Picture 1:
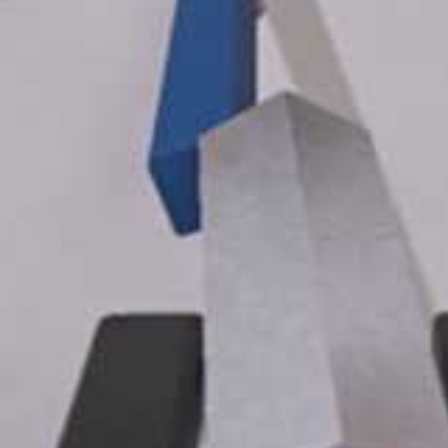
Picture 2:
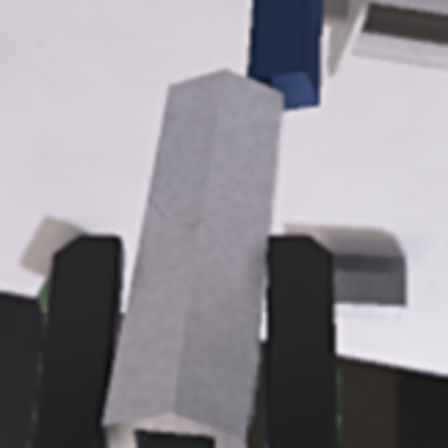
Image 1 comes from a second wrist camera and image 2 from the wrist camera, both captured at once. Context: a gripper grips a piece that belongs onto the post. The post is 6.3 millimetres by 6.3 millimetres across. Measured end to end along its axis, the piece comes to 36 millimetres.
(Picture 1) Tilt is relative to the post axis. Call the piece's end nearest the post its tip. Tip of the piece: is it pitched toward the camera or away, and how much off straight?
Toward, 4°

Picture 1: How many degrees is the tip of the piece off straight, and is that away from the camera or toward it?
4°, toward the camera

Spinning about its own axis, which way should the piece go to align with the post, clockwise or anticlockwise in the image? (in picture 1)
It should go anticlockwise.

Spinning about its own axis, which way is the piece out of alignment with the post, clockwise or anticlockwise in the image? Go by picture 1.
It's out clockwise.

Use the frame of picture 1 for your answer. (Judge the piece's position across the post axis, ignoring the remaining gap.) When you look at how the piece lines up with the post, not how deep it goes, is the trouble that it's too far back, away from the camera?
No

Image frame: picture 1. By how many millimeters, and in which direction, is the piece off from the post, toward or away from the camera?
2 mm toward the camera

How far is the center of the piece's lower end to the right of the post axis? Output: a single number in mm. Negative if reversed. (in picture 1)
6

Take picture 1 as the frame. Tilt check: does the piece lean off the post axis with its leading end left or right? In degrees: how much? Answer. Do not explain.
Left, 3°

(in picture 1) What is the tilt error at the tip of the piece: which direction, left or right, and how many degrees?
Left, 3°
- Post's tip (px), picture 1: [203, 188]
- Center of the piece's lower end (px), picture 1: [285, 175]
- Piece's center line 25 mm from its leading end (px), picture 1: [317, 403]
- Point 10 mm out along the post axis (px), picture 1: [198, 255]
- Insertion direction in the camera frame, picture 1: [-0.05, -0.48, 0.88]
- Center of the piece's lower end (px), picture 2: [226, 107]
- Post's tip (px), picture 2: [283, 93]
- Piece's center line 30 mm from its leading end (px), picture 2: [185, 382]
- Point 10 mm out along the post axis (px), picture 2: [279, 178]
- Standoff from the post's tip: 1 mm
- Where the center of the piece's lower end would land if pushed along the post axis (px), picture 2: [227, 99]
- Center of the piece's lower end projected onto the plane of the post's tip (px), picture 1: [284, 169]

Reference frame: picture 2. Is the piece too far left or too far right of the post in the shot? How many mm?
Left, 6 mm

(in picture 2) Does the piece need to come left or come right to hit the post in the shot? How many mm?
Right, 6 mm

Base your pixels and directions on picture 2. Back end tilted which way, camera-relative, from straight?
Toward the camera.
